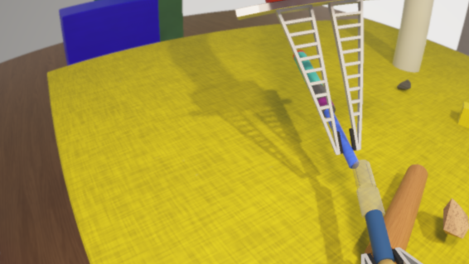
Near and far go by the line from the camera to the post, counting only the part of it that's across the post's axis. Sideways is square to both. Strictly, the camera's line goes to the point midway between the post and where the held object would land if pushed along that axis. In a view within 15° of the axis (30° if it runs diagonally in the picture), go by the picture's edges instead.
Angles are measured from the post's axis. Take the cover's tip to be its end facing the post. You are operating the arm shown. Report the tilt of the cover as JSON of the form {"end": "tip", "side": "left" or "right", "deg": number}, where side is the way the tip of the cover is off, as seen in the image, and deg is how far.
{"end": "tip", "side": "right", "deg": 7.9}

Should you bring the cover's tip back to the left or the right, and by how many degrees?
The left, 7.9°

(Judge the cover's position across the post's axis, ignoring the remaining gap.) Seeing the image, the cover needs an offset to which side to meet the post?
The left

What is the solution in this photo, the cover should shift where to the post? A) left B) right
A

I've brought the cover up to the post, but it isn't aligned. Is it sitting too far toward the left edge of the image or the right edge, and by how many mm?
The right edge, 4 mm

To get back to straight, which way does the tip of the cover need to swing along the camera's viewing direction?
Toward the camera

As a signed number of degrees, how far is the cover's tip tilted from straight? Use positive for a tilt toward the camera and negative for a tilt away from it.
-9.2°
